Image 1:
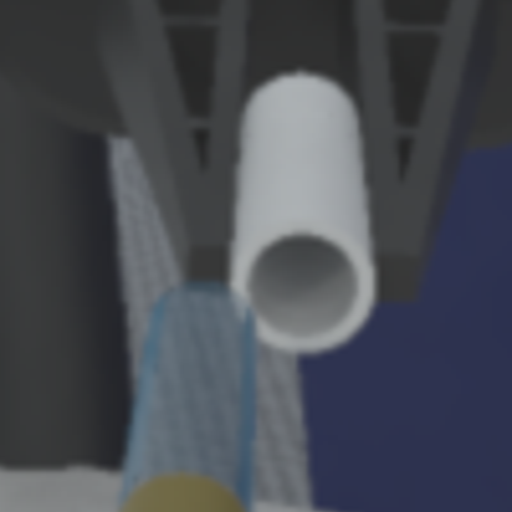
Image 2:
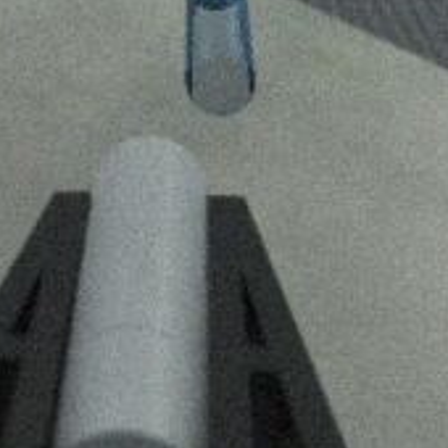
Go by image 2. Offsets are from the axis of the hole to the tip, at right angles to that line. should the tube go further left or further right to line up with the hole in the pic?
further left
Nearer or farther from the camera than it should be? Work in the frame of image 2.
nearer
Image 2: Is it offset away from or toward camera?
Toward
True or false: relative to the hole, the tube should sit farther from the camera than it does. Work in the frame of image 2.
True
